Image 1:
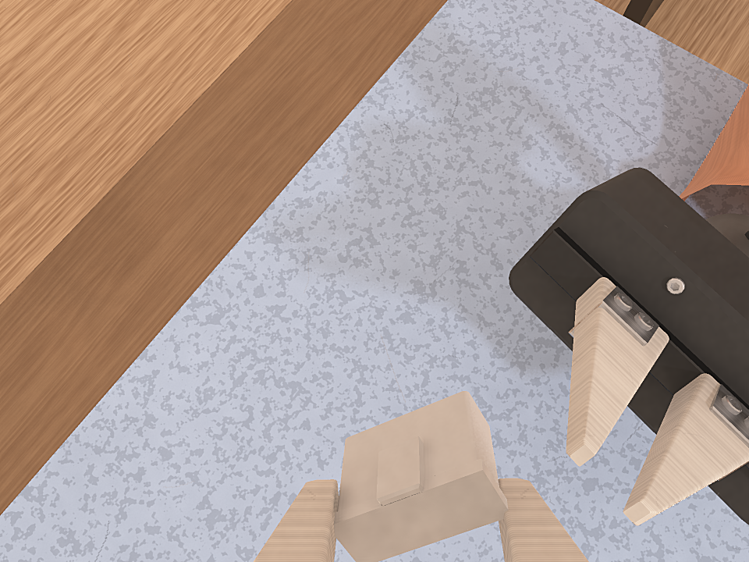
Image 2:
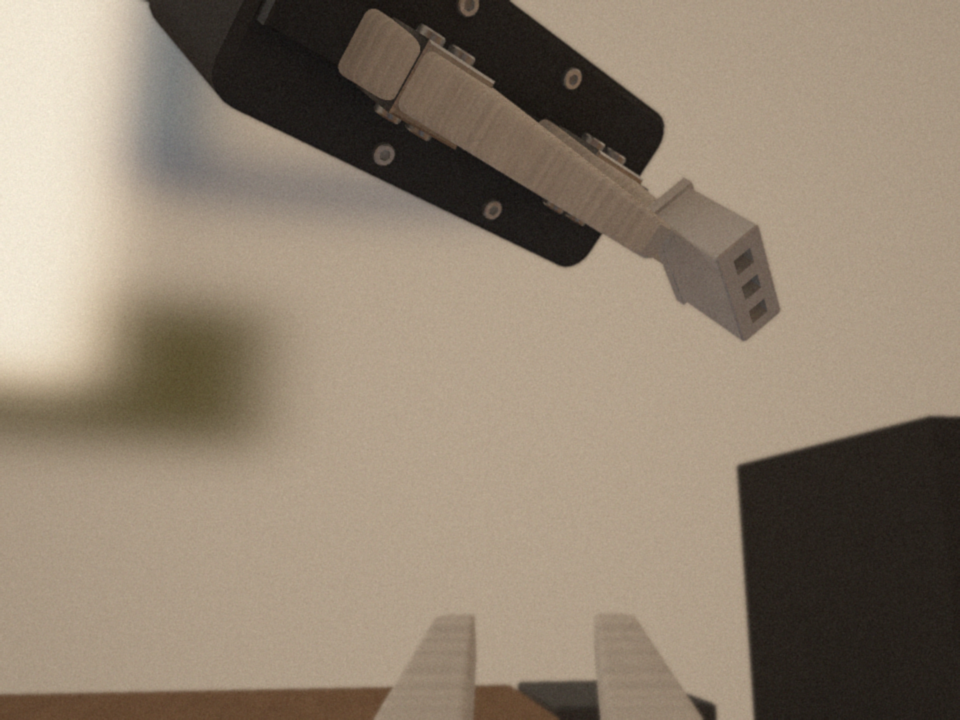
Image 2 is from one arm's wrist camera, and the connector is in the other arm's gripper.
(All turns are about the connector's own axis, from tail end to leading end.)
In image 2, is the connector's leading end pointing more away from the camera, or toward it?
Toward
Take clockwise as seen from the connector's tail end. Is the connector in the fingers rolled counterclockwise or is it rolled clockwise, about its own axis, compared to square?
Counterclockwise
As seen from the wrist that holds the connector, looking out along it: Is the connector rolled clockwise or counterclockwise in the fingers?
Counterclockwise
